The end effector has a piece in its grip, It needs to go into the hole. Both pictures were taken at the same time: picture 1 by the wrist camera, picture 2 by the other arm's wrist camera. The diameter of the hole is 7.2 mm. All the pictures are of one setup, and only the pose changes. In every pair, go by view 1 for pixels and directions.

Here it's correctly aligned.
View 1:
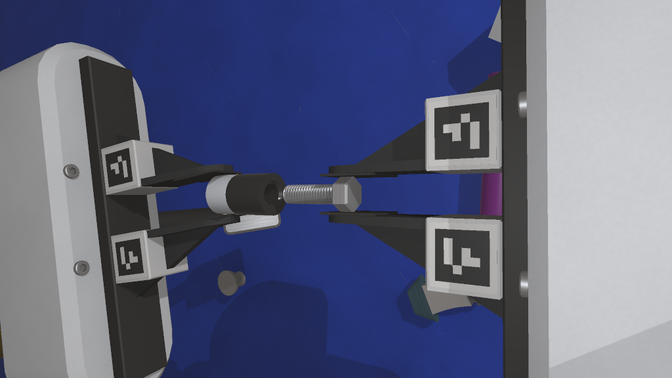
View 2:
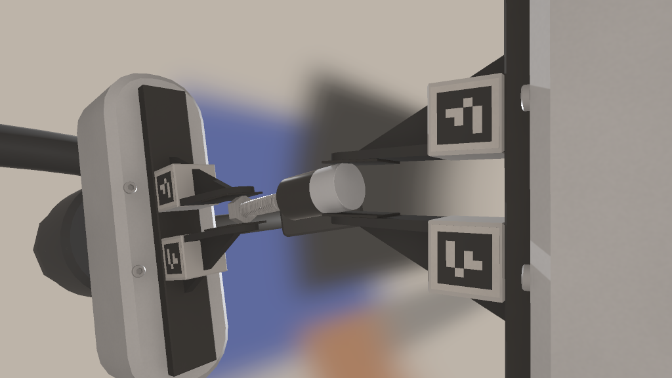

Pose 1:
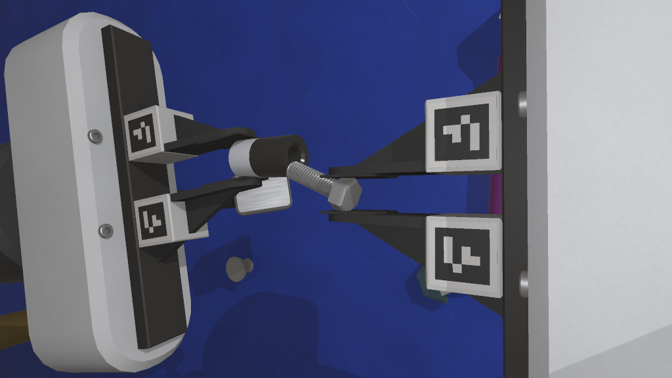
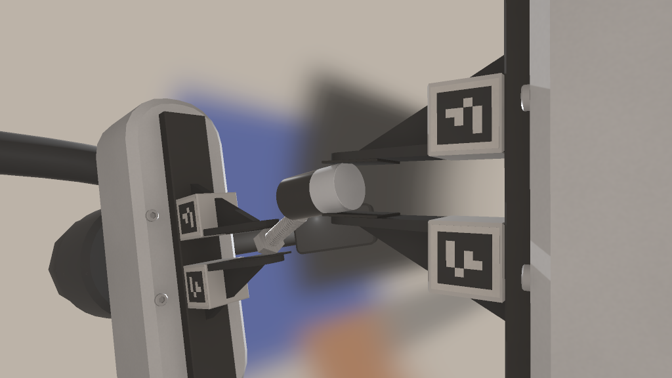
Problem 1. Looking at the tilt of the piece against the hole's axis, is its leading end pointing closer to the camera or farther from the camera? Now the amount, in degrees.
Farther, 5°

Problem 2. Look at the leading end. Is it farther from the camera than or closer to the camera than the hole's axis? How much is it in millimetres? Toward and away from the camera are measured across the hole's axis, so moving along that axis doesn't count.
Closer, 5 mm

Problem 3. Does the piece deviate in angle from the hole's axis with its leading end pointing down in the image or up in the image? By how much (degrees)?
Up, 21°

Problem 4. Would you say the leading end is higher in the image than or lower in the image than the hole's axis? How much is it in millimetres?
Lower, 4 mm
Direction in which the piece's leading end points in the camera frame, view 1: [-0.76, -0.36, 0.54]
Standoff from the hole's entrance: 2 mm

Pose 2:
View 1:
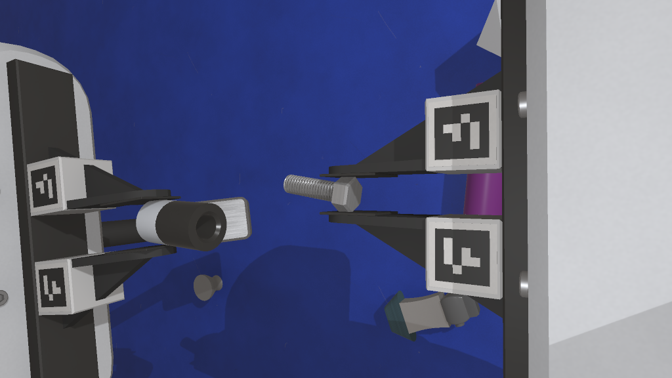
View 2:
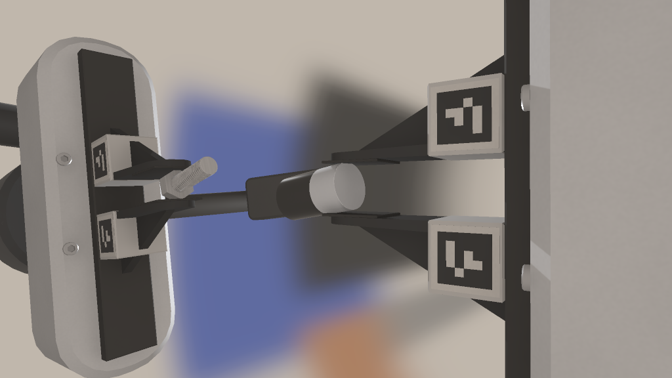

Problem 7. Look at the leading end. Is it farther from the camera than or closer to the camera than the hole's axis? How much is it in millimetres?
Farther, 20 mm

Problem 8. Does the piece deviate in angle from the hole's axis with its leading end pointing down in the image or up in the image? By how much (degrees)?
Up, 7°

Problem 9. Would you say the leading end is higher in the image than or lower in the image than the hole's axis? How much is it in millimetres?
Higher, 15 mm
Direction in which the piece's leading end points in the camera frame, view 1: [-0.84, -0.15, 0.52]
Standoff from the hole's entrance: 12 mm

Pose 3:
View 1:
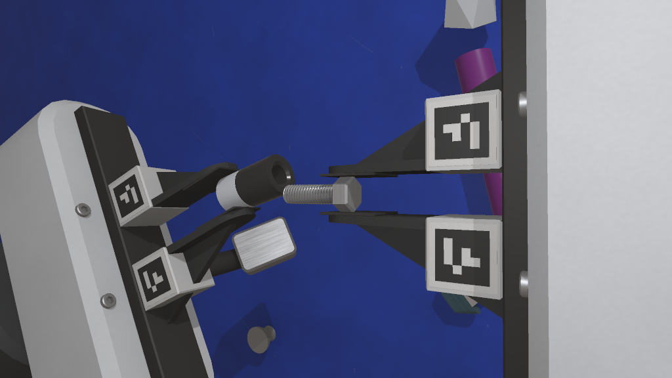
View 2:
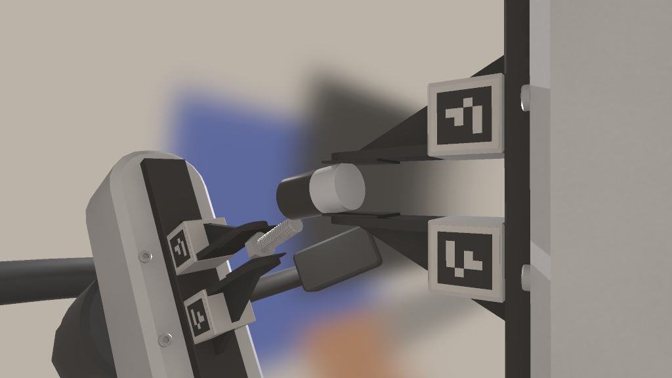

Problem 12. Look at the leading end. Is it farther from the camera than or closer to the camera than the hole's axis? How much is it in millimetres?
Closer, 5 mm

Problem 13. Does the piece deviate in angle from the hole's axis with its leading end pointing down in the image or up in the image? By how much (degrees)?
Up, 16°

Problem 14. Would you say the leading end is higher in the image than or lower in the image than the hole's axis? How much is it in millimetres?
Lower, 7 mm
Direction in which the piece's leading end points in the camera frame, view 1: [-0.85, 0.01, 0.53]
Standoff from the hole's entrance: 3 mm

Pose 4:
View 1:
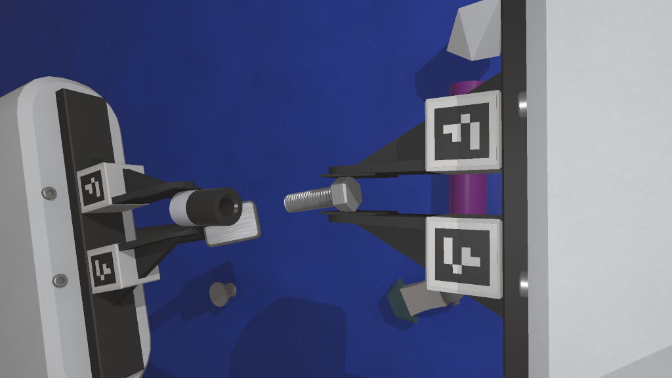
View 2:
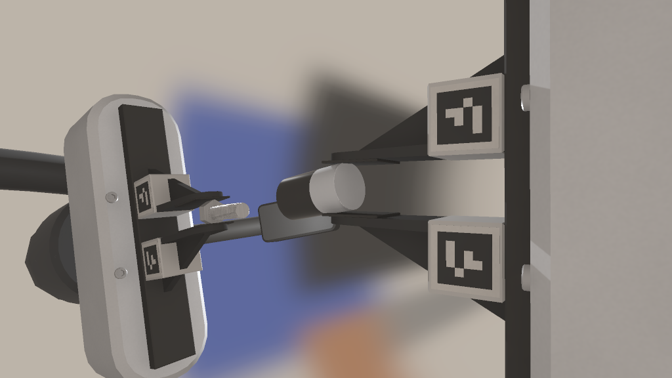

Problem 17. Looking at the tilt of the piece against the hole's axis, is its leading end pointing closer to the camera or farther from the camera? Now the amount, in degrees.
Farther, 1°

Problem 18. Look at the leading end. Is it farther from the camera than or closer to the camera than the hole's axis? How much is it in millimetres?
Closer, 2 mm

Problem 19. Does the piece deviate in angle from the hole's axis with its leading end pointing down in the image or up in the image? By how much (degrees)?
Down, 5°
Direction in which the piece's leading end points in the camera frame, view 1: [-0.83, 0.15, 0.54]
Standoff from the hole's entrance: 29 mm
